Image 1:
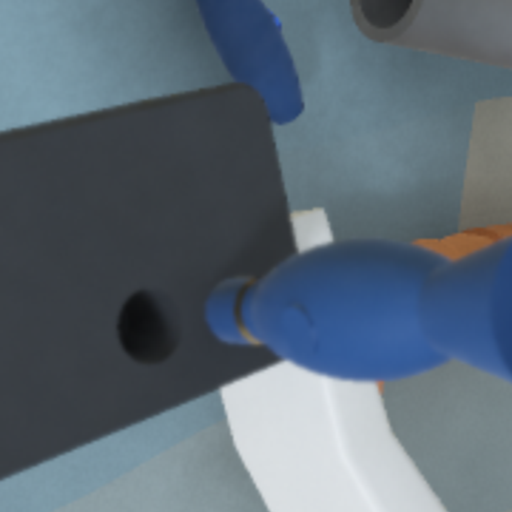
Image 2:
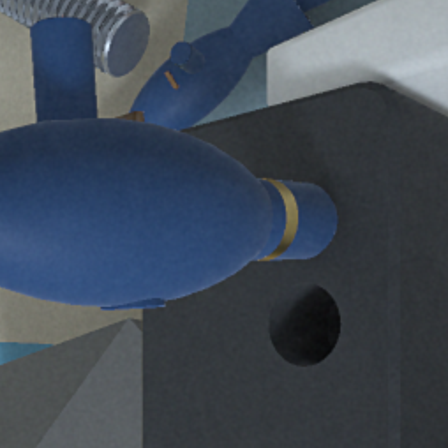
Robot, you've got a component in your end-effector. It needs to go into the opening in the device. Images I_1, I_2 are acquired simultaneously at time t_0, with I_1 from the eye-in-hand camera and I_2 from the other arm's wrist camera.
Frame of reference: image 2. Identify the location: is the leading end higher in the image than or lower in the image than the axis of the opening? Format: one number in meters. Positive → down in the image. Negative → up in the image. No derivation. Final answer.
-0.0085
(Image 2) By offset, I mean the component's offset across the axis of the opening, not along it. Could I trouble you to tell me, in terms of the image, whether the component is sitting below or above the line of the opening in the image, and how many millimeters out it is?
Above, 8.5 mm
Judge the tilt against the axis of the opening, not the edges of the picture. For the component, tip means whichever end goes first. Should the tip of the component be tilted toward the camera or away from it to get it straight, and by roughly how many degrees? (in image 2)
Away from the camera, 2°
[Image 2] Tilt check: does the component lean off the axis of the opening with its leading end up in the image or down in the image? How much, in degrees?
up, 5°
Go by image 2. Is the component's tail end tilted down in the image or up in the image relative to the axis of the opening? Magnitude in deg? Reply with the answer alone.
down, 5°
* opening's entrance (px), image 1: (150, 326)
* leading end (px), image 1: (228, 310)
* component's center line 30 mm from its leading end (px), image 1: (432, 309)
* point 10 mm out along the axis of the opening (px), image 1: (215, 329)
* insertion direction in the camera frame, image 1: [-0.66, -0.02, 0.75]
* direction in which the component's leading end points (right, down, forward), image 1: [-0.59, 0.00, 0.81]
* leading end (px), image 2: (311, 221)
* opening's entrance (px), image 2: (303, 324)
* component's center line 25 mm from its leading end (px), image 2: (68, 213)
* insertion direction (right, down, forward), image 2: [0.71, 0.00, 0.71]
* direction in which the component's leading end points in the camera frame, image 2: [0.74, -0.09, 0.67]
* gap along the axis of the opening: 0.0004 m
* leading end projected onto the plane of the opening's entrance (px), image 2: (314, 222)
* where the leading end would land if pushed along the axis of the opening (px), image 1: (225, 310)
